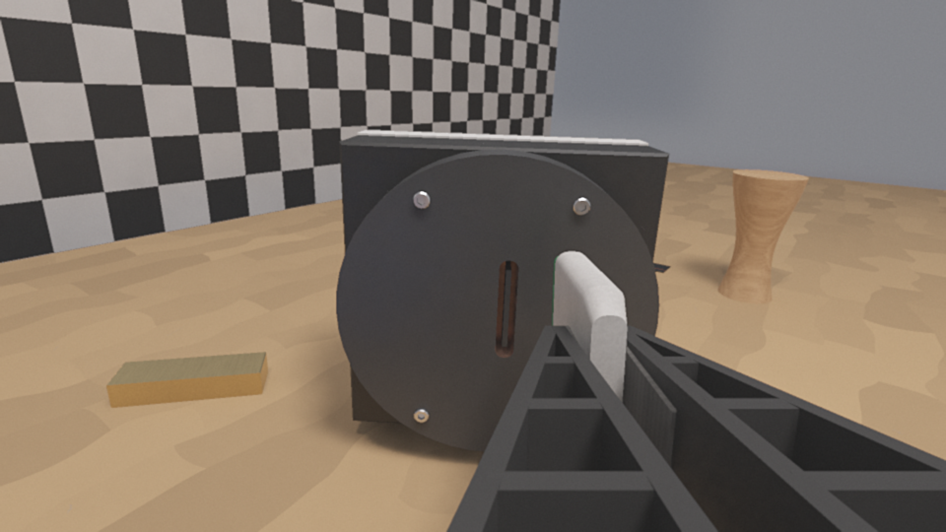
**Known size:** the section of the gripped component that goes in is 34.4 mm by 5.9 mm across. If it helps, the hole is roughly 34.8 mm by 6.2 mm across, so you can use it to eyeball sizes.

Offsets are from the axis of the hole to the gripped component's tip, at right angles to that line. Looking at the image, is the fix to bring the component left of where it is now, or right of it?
The fix is to bring it left.

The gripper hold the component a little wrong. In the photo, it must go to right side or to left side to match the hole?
Left side

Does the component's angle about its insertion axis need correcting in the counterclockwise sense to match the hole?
No.

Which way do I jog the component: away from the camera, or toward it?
away

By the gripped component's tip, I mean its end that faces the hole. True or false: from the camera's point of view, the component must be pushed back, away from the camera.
True

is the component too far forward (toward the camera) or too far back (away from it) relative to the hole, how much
too far forward, 4.2 mm

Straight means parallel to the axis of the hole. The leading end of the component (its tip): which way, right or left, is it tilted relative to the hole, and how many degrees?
Left, 3°

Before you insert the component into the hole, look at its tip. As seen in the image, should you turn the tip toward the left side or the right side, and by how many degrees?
The right side, 3 degrees

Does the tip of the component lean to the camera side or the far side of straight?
It leans to the far side, by 5°.

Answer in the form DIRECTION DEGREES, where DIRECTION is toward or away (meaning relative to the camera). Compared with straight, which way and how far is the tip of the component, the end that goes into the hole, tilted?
away 5
